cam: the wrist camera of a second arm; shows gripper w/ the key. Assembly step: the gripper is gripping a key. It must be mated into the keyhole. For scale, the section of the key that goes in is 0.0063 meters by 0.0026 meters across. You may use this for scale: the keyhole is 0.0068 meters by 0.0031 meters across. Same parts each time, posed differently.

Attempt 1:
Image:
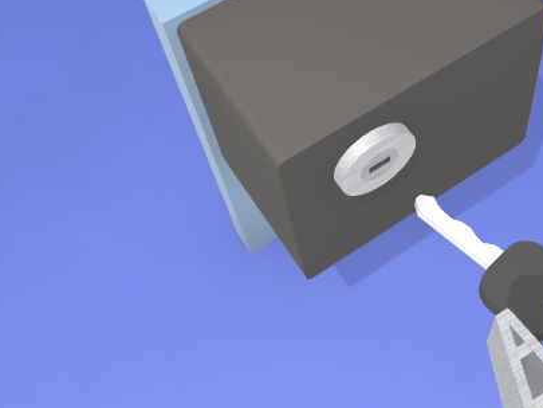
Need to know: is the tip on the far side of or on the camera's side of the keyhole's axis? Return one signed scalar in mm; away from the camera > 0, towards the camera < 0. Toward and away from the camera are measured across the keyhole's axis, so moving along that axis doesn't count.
8
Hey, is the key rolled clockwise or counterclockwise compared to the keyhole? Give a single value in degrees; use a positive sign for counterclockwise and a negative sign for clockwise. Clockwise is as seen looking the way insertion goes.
-12
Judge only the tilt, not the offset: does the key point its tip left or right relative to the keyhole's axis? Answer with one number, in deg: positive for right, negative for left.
-13
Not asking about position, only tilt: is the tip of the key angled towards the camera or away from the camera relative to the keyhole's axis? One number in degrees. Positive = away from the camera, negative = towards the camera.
-4

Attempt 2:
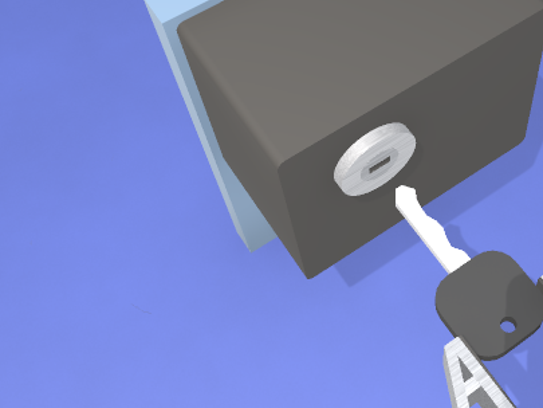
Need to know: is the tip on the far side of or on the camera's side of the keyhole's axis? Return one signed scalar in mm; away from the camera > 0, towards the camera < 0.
0
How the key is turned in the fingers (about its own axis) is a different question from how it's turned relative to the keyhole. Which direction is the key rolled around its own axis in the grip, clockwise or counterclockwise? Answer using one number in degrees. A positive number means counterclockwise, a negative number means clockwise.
0
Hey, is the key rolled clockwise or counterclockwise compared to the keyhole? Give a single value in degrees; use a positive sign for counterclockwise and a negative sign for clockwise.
0
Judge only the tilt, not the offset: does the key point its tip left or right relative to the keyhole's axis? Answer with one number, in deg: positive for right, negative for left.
0
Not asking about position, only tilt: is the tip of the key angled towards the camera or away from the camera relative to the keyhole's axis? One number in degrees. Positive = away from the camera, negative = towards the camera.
0

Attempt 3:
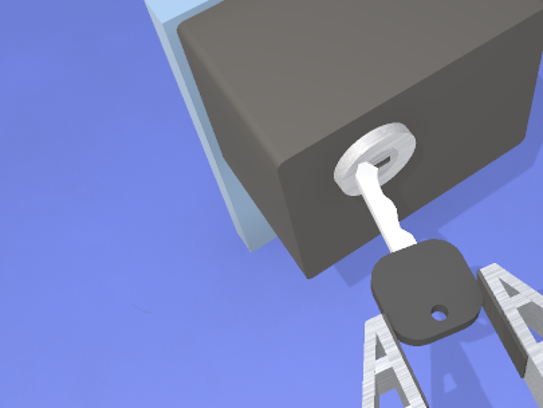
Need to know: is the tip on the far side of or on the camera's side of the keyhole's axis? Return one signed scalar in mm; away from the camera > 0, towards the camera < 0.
-7
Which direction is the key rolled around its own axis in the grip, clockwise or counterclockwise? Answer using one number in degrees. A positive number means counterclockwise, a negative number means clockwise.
-7
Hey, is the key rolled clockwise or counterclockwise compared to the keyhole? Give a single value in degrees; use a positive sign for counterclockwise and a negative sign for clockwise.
-7
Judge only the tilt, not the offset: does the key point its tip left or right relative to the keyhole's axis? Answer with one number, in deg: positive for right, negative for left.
9
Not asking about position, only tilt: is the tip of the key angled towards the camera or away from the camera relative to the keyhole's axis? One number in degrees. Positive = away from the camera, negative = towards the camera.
7

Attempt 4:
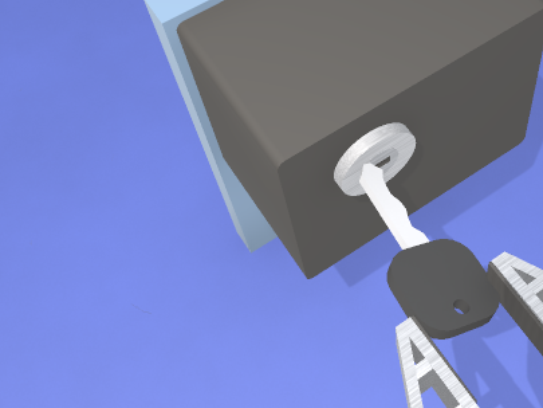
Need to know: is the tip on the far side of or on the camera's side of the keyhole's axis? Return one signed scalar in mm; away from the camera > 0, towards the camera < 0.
-9
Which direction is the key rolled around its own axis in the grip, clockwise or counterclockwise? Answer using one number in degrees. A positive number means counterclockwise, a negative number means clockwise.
-23
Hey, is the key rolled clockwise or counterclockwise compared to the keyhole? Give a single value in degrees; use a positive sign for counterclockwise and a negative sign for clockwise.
-23
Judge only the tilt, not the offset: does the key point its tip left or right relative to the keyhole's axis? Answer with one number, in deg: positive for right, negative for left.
4
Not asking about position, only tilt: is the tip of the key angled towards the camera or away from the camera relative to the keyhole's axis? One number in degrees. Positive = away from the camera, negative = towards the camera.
6

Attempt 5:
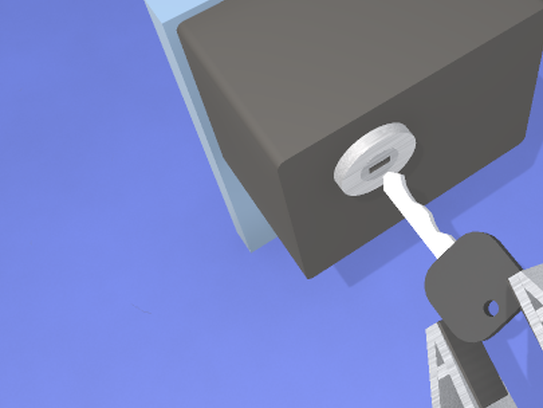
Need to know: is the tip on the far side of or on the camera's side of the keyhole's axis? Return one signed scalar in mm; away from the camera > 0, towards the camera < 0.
2
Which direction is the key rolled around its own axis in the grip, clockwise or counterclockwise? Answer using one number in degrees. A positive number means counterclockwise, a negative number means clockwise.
-15
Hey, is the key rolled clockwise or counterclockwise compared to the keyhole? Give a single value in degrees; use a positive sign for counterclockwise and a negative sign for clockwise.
32
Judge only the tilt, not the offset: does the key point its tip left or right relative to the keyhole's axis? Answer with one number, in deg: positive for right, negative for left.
0
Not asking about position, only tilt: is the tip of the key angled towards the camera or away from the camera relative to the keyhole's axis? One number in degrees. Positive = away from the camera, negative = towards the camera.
0
